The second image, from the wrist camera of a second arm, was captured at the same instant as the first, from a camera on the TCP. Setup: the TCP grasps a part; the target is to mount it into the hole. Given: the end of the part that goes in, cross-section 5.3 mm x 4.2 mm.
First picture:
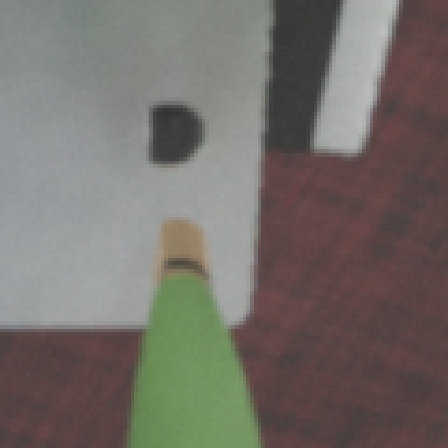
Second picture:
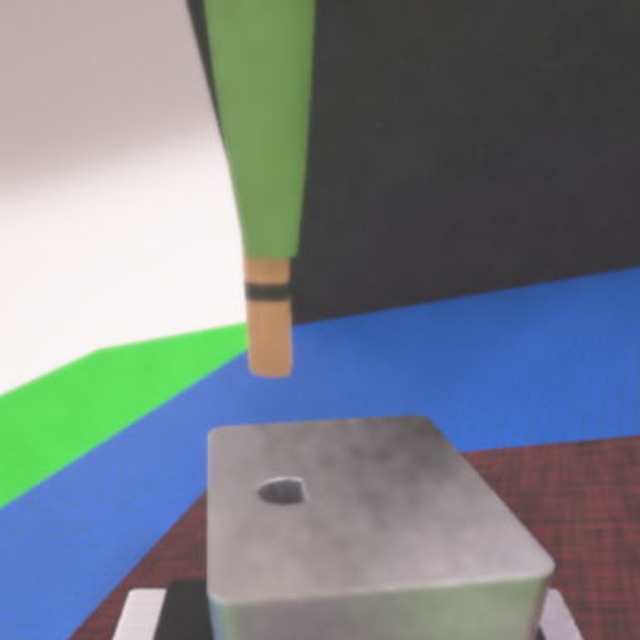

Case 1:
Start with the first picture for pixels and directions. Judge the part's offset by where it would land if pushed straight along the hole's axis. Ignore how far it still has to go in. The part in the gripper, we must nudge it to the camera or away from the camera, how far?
To the camera, 4.4 mm.
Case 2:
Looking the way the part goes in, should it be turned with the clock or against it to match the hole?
Against it
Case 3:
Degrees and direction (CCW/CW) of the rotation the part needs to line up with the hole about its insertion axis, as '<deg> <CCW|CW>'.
9 CCW
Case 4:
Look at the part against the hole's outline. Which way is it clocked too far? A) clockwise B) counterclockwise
A
